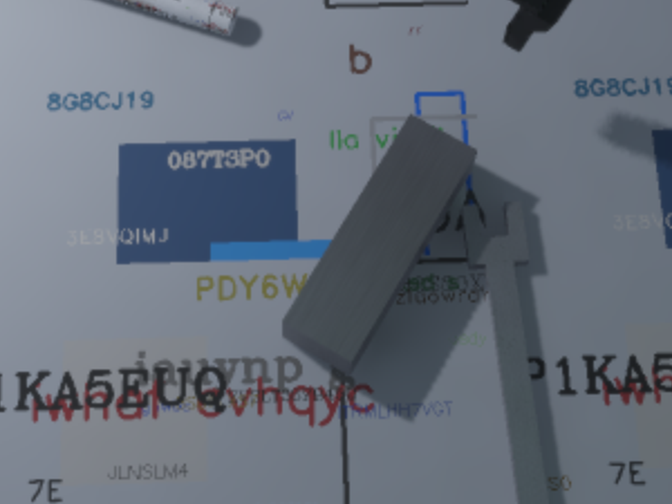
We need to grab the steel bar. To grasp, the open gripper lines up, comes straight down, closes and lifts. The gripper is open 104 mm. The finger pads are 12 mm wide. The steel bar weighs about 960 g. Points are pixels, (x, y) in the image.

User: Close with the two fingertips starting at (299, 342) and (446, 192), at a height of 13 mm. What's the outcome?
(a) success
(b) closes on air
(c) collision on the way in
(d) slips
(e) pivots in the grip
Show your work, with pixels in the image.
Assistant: Way in: a finger hits the steel bar at (455, 187).
Answer: c
